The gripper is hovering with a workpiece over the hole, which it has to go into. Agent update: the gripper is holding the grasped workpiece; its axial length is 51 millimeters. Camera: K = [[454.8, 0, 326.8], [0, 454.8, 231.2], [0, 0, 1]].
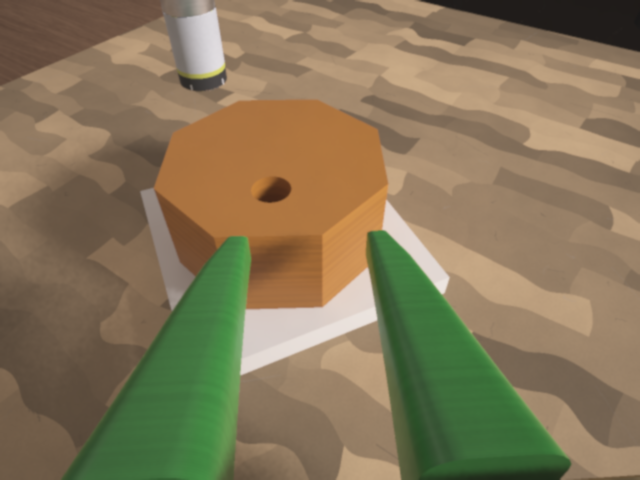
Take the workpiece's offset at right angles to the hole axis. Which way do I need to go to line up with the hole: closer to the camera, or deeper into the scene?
Closer to the camera.

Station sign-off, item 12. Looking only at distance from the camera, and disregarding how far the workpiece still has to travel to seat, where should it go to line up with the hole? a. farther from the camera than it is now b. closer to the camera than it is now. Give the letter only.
b

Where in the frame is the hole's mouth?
(271, 189)

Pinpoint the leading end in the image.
(203, 80)

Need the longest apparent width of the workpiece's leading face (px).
47

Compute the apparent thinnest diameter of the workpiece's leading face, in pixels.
22

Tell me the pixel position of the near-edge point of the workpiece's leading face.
(204, 92)

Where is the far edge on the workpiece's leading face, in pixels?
(203, 70)

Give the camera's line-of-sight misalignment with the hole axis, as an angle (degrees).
49

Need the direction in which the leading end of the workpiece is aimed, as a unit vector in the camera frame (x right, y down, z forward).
[-0.01, 0.70, 0.72]

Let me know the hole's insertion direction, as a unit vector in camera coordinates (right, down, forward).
[-0.01, 0.69, 0.72]

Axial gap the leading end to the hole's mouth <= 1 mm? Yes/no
No

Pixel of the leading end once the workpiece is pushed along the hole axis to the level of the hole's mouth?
(224, 182)
